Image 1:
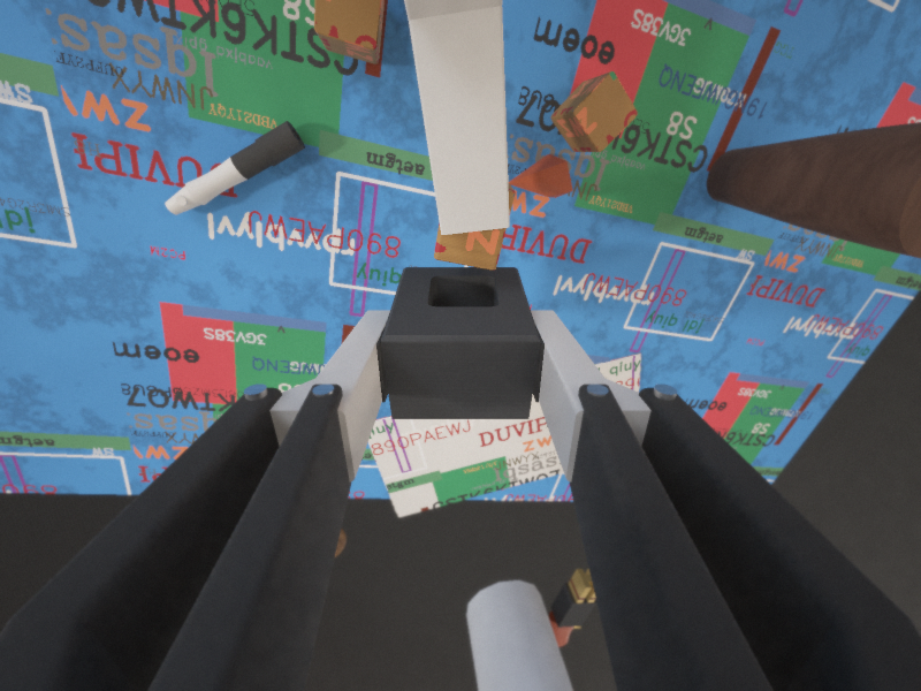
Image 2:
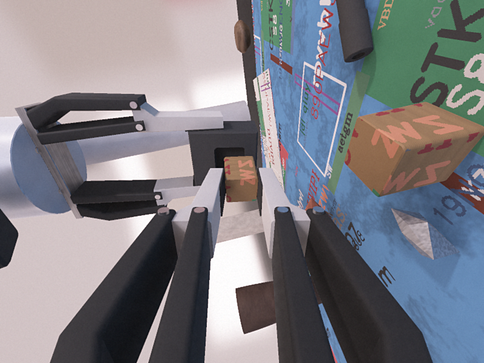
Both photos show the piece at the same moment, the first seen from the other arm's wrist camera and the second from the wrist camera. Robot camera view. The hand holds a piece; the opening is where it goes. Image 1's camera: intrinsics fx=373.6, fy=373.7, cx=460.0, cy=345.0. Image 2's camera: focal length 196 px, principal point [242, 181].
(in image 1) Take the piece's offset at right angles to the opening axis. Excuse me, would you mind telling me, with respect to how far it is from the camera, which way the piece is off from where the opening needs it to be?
Too far from the camera

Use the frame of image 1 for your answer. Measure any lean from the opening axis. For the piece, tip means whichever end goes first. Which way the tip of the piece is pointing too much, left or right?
It points too much to the left.

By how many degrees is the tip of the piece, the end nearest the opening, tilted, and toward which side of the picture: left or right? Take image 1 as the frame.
11° to the left

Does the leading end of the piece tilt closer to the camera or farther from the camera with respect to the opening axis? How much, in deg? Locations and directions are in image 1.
closer, 3 degrees

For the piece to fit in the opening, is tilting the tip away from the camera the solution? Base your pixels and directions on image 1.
Yes
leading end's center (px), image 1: [464, 255]
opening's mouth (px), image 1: [463, 290]
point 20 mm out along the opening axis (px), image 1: [463, 237]
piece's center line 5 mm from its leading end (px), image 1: [467, 242]
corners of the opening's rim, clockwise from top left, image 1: [431, 275], [494, 275], [500, 306], [426, 306]
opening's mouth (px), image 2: [230, 161]
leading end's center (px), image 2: [238, 167]
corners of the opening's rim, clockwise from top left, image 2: [213, 147], [245, 147], [245, 174], [215, 175]
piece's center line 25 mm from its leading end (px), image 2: [241, 189]
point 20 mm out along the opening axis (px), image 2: [229, 173]
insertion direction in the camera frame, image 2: [-0.04, -0.51, 0.86]
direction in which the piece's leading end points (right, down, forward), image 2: [-0.09, -0.66, 0.75]
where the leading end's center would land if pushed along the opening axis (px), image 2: [238, 162]
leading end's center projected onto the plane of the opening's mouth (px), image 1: [464, 281]
